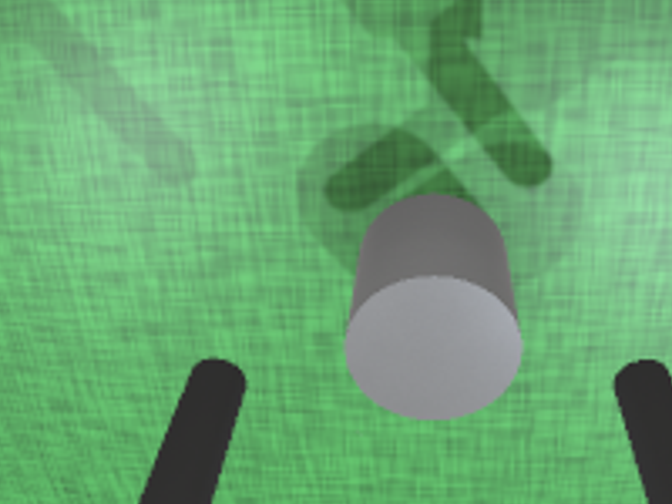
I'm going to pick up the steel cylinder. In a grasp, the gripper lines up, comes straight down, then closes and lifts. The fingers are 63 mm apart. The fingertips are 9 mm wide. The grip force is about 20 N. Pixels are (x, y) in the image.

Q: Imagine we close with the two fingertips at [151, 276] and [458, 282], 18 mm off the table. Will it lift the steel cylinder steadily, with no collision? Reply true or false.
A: false
